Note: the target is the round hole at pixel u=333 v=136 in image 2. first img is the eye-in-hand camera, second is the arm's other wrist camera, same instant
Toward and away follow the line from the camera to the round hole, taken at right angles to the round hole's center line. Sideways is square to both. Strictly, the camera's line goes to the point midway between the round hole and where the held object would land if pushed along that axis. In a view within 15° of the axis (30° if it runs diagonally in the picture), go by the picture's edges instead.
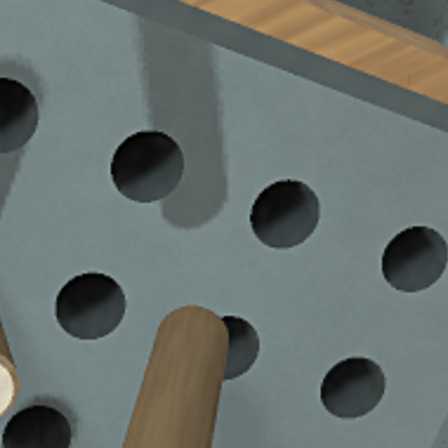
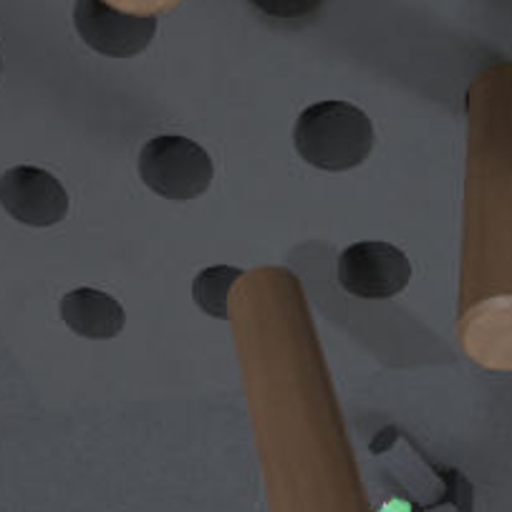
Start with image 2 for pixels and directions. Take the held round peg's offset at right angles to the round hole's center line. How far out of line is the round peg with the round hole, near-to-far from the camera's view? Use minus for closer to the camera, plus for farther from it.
+9.9 mm

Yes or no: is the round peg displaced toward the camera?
No
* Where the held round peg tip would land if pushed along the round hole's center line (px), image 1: (158, 279)
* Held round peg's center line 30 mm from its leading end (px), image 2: (303, 447)
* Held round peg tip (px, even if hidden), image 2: (264, 296)
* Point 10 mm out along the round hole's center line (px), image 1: (102, 332)

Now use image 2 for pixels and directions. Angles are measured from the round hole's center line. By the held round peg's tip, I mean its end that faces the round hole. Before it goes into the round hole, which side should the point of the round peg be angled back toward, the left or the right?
It should be angled back toward the right.

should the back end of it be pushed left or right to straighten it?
left
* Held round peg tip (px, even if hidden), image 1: (193, 338)
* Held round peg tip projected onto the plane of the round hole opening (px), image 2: (288, 192)
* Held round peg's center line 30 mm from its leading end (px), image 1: (173, 419)
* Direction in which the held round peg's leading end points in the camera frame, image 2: [-0.09, -0.62, 0.78]
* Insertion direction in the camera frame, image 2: [0.19, -0.71, 0.67]

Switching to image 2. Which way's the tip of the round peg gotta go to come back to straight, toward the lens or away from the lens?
Toward
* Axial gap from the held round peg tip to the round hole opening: 22.5 mm

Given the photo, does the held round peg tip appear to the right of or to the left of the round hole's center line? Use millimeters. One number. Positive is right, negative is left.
-4.4

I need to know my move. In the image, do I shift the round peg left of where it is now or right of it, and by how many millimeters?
Right of it, 4.4 mm
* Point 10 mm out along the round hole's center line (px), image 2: (324, 180)
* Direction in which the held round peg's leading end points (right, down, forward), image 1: [0.12, -0.36, 0.93]
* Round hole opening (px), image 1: (90, 306)
